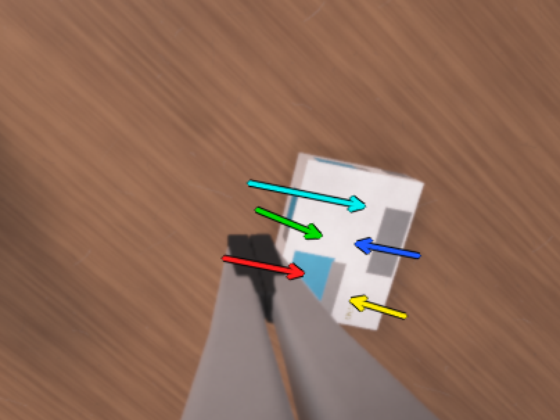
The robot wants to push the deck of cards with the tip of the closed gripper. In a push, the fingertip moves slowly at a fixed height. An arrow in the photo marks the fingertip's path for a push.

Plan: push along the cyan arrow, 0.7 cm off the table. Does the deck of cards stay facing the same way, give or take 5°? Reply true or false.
false
